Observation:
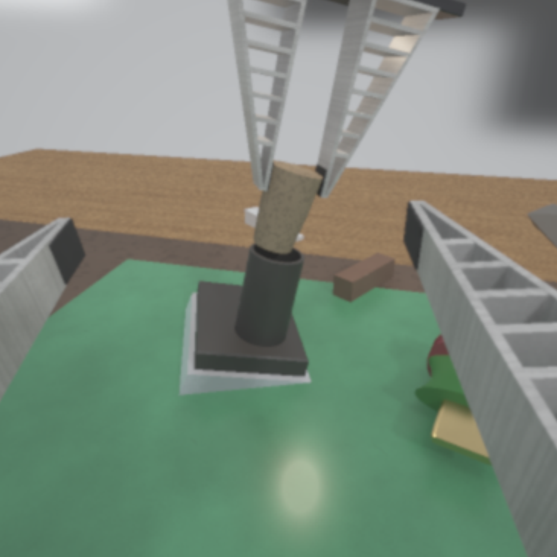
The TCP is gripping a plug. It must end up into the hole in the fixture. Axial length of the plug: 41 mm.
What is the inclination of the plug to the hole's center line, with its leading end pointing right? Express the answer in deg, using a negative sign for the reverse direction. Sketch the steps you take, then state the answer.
Leading end at [272, 244]
30 mm back along its center line: [289, 190]
If it were straight, that would be at [283, 189]
The difference has a component of 6.0 px right
At about 2.0 px/mm, that's 6.0 / 2.0 = 3.0 mm
Its tail end leans asin(3.0 / 30) = 6° that way, so its leading end points left
Final answer: -6
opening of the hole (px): [277, 251]
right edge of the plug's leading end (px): [291, 250]
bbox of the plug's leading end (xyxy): [253, 236, 291, 253]
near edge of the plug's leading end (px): [270, 251]
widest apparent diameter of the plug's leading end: 40 px
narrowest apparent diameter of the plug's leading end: 13 px
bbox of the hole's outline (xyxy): [253, 242, 301, 262]
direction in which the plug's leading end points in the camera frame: [-0.29, 0.90, 0.32]
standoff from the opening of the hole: 3.8 mm
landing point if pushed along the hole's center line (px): [270, 251]
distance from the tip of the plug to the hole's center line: 3.7 mm
